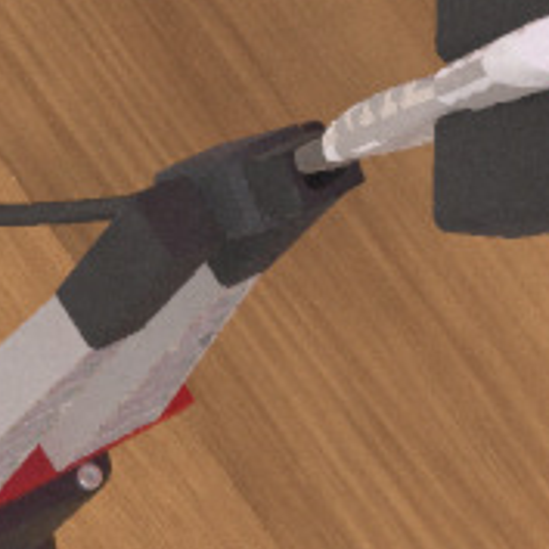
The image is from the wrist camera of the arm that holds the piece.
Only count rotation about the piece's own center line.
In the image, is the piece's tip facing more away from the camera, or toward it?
away
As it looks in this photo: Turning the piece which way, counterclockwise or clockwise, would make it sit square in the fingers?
clockwise
